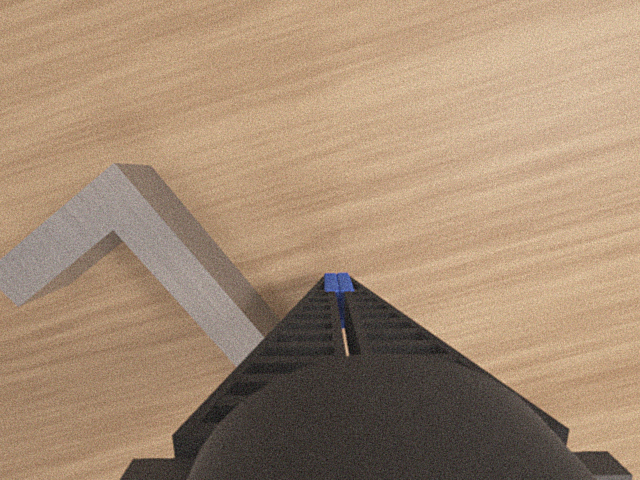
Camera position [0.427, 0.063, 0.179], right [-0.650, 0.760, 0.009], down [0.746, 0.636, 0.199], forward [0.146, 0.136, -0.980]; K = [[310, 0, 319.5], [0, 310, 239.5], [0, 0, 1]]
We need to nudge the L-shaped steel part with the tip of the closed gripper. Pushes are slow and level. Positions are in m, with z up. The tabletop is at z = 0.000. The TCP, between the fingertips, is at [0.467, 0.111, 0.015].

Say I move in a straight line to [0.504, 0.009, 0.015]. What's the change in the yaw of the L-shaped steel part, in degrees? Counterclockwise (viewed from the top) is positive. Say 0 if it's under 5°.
11
